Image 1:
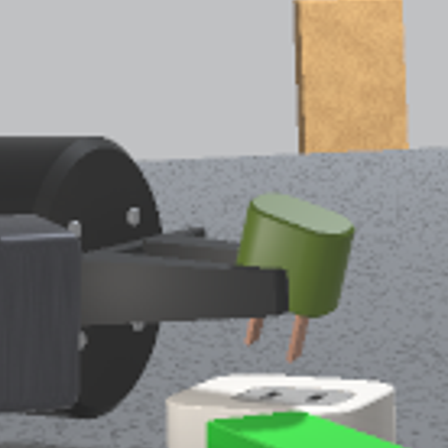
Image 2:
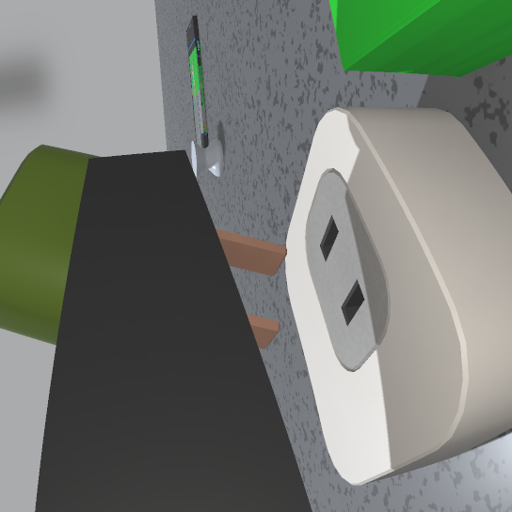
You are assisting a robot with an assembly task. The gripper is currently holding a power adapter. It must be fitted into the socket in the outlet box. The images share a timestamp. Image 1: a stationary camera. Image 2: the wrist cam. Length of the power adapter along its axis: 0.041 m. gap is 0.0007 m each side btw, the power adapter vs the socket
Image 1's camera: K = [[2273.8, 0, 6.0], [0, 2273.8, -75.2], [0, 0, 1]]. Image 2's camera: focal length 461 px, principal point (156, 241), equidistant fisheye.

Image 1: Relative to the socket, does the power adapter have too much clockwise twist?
Yes.
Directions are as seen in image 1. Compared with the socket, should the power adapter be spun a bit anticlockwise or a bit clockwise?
anticlockwise
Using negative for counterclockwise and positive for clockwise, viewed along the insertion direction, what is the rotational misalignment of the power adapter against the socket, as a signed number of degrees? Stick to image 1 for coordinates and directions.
+2°
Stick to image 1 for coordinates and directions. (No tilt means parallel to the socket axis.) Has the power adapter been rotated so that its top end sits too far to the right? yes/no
yes
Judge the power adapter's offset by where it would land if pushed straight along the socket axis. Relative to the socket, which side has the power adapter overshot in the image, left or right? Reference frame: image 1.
Left
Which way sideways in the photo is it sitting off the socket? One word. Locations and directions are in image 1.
left
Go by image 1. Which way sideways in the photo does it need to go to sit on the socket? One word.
right
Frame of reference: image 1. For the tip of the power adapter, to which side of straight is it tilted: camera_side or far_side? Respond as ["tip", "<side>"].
["tip", "far_side"]
